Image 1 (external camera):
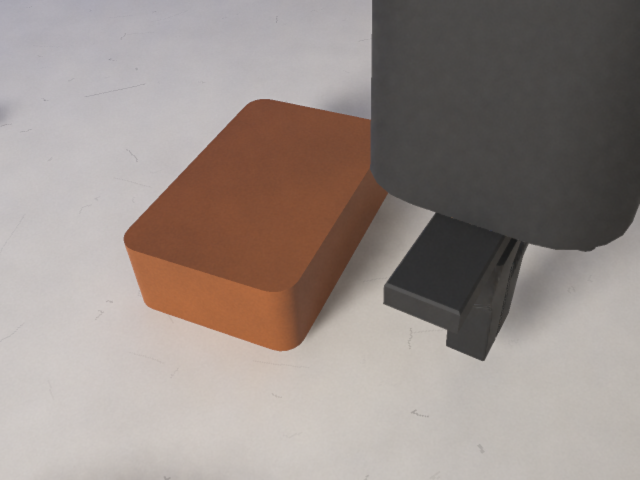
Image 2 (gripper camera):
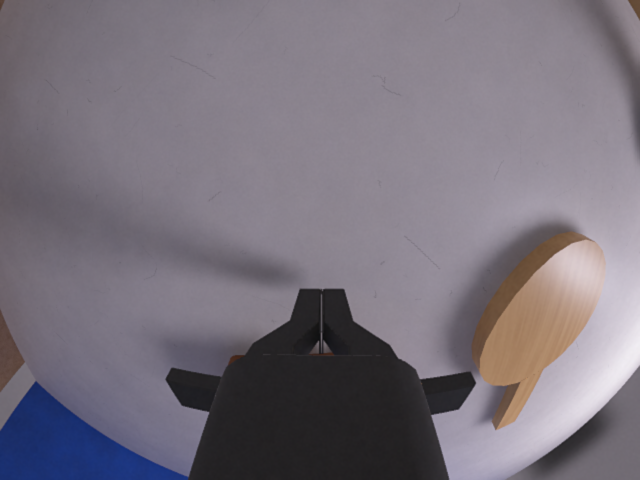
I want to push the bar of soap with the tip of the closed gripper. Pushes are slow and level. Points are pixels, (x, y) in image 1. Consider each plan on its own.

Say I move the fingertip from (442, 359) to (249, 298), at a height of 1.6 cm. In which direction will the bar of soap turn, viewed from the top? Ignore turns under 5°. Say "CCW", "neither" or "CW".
CW

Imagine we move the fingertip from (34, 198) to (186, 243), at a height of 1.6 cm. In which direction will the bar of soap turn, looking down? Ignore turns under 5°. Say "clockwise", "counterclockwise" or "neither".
counterclockwise

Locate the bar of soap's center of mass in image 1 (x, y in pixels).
(271, 209)

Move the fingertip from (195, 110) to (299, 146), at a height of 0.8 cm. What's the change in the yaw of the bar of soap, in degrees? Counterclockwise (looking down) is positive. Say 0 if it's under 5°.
-19

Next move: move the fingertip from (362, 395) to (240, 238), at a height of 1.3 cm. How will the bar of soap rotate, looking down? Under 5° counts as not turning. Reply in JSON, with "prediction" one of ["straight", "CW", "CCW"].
{"prediction": "CW"}

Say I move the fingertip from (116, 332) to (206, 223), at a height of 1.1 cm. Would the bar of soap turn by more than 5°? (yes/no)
yes

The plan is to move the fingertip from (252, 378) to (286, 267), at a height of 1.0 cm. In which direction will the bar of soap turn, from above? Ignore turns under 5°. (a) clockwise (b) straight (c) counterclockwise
c

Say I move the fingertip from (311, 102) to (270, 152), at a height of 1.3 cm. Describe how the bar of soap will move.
It slides, and turns counterclockwise by about 10° (seen from above).

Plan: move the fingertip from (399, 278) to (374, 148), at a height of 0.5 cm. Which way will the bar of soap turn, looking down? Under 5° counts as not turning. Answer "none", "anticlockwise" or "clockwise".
anticlockwise
